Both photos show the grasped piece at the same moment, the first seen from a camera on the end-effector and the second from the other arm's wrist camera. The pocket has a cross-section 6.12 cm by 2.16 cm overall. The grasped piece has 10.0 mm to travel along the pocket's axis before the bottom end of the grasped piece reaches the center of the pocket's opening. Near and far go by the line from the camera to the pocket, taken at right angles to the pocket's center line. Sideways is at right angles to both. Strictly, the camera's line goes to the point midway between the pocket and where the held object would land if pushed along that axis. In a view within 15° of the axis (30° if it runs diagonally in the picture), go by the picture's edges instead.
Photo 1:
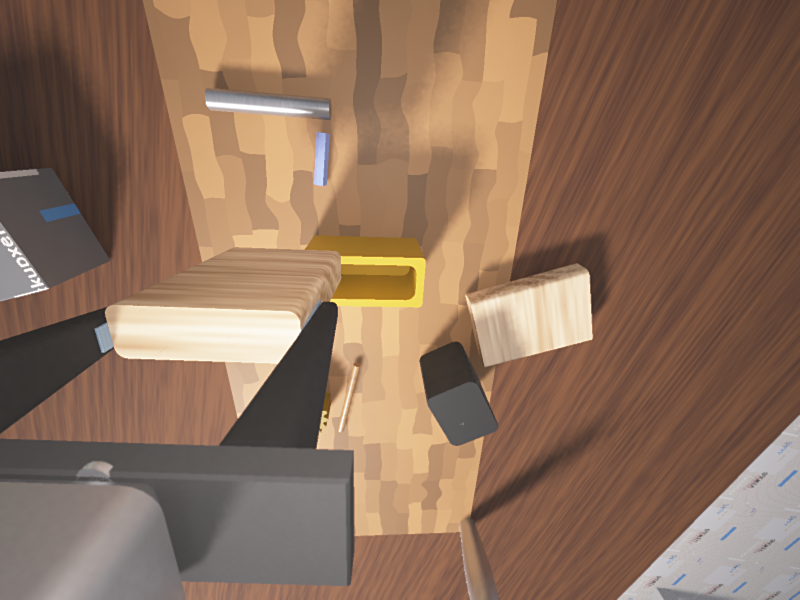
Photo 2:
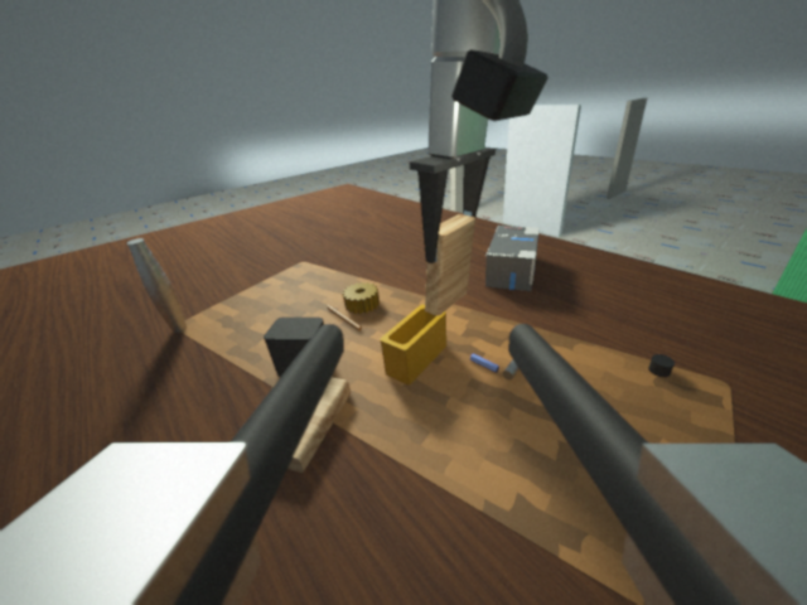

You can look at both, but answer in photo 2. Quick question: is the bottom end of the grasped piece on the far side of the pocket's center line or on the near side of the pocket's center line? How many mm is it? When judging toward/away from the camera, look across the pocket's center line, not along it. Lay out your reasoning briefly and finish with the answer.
Photo 2: leading end at (446,300), pocket at (414,325)
Photo 1: leading end at (286,265), pocket at (362,282)
Let g be the gap along the axis, d the offset away from photo 2's camera, and s the offset to the right in photo 2
s ≈ 33.0 mm
In photo 2 it looks 21.6 mm out along the axis: 0.81 g + 0.58 d - 0.03 s = 21.6
In photo 1 it looks -40.6 mm across the axis (right is positive): -0.76 d - 0.65 s = -40.6
Solving: g = 9.8 mm, d = 25.2 mm
Answer: far side, 25.2 mm
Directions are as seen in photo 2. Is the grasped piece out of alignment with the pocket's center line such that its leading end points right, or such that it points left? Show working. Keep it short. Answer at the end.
Leading end at (446,300)
50 mm back along its center line: (450,255)
If it were straight, that would be at (445,255)
The difference has a component of 4.8 px right
At about 1.07 px/mm, that's 4.8 / 1.07 = 4.5 mm
Its back end leans asin(4.5 / 50) = 5° that way, so its leading end points left
Answer: left
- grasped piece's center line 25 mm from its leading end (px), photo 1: (269,280)
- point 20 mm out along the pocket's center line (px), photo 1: (361,297)
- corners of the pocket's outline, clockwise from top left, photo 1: (307,263), (417,265), (414,300), (309,298)
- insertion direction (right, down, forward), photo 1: [-0.04, -0.41, 0.91]
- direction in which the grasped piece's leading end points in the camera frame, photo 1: [0.00, -0.34, 0.94]
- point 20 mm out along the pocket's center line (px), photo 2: (412,307)
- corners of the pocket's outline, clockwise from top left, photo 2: (385,338), (423,307), (440,312), (404,345)
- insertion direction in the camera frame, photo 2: [0.07, 0.85, 0.52]
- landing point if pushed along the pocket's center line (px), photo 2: (446,309)
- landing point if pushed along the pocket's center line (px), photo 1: (290,259)
